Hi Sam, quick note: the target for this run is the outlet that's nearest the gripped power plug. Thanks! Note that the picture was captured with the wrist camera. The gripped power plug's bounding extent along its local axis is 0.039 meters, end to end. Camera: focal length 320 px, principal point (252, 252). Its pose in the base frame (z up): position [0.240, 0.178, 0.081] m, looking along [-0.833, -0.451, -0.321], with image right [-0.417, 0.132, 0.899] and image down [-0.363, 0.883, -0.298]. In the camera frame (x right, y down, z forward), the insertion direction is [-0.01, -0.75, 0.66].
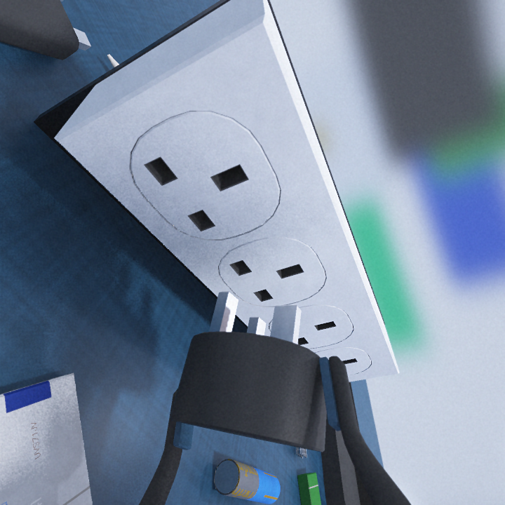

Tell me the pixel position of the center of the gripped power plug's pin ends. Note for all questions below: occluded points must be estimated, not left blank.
(268, 307)
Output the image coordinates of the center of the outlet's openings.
(273, 276)
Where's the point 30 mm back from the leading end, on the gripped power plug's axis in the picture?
(252, 400)
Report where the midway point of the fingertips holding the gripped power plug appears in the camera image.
(252, 375)
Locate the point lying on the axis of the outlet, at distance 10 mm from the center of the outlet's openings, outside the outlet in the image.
(274, 296)
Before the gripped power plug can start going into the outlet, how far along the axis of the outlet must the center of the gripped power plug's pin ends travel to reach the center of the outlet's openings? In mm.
21.4 mm
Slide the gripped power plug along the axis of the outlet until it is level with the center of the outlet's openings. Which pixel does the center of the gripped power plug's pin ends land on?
(265, 260)
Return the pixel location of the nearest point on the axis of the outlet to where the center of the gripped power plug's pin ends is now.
(276, 322)
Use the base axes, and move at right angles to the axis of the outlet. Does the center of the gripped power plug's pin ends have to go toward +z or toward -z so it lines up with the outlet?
-z
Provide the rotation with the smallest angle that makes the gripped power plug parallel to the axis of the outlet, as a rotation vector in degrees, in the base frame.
[14, -4, -5]
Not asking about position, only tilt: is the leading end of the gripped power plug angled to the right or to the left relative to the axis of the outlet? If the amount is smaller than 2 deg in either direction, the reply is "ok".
right
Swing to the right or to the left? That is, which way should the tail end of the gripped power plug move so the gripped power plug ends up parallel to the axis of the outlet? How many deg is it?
right, 12 deg
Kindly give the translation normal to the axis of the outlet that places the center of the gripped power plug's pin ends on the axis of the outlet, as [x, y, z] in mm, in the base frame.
[-10.7, 3.1, -1.6]
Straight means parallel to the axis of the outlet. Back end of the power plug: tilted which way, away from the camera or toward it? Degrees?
Away from the camera, 10°
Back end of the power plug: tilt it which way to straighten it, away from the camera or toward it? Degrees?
Toward the camera, 10°
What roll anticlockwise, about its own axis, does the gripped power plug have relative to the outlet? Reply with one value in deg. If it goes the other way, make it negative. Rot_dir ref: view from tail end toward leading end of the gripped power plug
1
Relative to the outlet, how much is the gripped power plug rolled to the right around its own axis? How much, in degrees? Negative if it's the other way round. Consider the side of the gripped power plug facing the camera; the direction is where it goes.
-1
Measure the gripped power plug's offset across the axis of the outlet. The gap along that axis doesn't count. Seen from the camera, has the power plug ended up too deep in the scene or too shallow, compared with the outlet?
Too shallow
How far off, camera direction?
10.9 mm too close to the camera.
